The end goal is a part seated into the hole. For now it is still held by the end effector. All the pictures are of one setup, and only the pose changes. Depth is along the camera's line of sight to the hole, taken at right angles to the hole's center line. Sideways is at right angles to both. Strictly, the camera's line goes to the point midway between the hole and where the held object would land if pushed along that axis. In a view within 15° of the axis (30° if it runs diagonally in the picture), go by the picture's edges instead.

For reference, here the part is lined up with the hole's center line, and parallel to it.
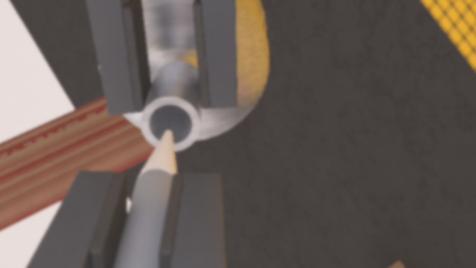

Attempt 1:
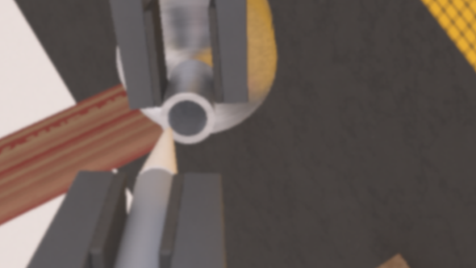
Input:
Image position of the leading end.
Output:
(168, 130)
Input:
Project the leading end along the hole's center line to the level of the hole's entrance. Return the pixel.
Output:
(175, 97)

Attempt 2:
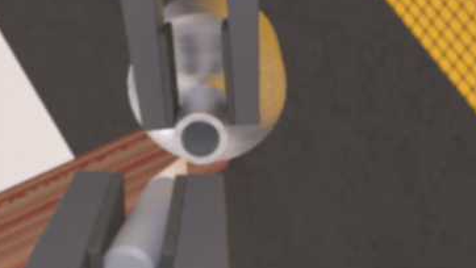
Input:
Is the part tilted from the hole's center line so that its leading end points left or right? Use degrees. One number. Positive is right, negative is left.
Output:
5
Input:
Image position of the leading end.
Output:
(183, 160)
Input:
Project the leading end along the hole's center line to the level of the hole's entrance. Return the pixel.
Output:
(188, 130)

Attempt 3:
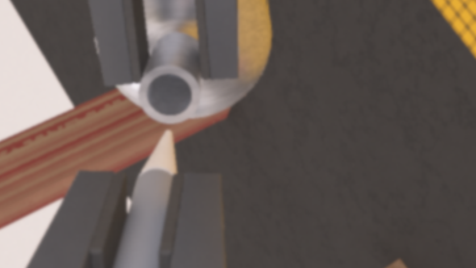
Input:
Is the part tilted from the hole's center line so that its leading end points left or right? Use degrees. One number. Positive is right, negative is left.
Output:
0
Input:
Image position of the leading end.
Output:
(168, 133)
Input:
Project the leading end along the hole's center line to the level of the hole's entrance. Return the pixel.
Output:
(169, 130)

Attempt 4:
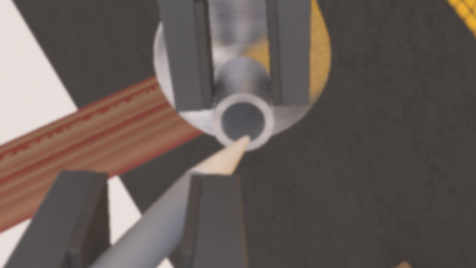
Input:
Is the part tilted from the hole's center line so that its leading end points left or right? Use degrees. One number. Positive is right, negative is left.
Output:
22
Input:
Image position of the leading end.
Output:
(246, 139)
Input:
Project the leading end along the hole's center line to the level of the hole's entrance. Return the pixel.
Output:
(246, 138)

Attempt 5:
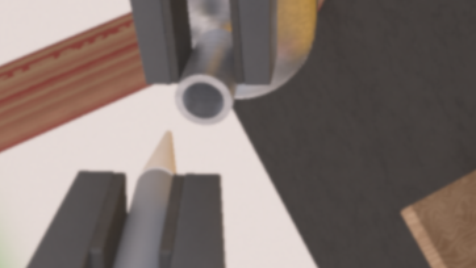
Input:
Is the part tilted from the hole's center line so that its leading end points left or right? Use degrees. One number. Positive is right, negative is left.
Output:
-4
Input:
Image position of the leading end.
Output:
(168, 133)
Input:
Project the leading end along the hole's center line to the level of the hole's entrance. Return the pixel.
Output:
(179, 107)

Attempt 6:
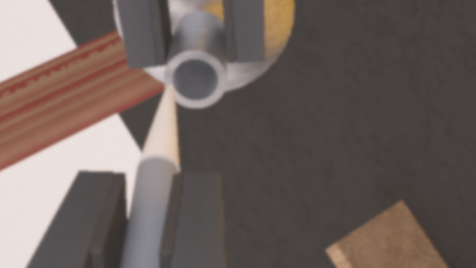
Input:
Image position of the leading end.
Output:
(170, 86)
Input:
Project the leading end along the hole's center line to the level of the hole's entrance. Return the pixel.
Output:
(171, 82)
